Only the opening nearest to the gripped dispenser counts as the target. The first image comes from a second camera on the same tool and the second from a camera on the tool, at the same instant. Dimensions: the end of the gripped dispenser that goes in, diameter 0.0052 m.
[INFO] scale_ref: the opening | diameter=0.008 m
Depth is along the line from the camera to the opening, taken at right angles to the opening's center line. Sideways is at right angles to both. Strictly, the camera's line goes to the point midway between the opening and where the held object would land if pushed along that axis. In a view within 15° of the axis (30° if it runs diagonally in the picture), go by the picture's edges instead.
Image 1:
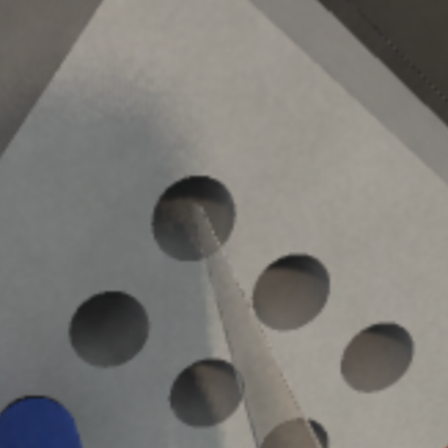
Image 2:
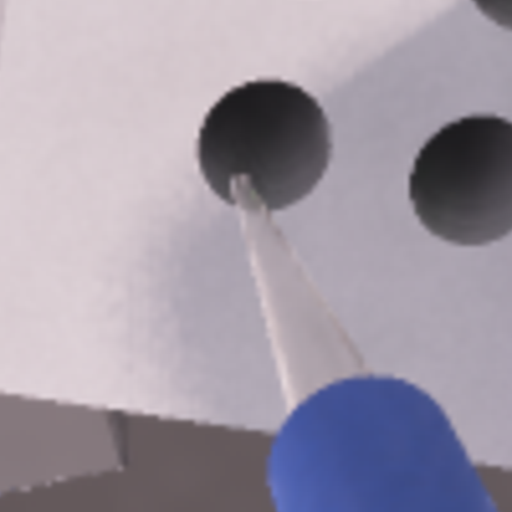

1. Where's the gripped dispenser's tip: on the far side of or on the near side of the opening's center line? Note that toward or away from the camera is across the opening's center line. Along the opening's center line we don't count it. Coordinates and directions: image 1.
Near side
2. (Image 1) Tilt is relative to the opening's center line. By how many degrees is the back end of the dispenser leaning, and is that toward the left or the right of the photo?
2°, toward the left.
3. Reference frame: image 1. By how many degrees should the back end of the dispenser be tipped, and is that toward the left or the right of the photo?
2°, toward the right.
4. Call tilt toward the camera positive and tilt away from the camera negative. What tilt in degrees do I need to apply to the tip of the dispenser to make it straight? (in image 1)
-2°
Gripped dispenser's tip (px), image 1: (196, 209)
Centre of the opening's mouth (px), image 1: (193, 219)
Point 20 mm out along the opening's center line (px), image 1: (248, 338)
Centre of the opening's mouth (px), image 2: (264, 146)
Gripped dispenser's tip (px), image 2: (239, 182)
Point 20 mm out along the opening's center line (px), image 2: (301, 266)
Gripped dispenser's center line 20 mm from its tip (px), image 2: (293, 305)
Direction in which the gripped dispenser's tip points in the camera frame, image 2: [-0.08, -0.54, 0.84]
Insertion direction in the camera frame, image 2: [-0.03, -0.55, 0.84]
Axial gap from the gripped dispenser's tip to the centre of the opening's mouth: 2.3 mm
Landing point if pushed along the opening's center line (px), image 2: (235, 169)
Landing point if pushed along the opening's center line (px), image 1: (190, 197)
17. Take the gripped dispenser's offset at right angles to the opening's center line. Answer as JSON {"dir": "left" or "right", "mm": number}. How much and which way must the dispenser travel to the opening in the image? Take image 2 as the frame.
{"dir": "right", "mm": 2.0}
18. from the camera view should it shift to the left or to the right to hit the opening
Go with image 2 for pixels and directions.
to the right
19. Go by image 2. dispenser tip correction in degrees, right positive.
3
